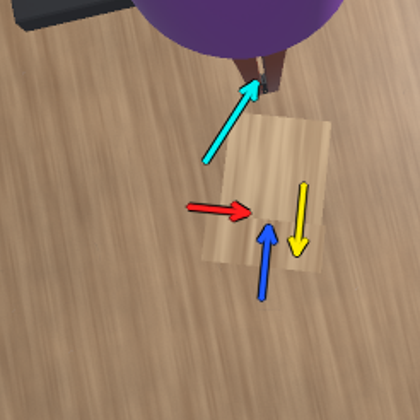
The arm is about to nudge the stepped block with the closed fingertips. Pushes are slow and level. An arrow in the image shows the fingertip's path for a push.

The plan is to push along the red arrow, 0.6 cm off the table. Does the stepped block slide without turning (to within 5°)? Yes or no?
Yes
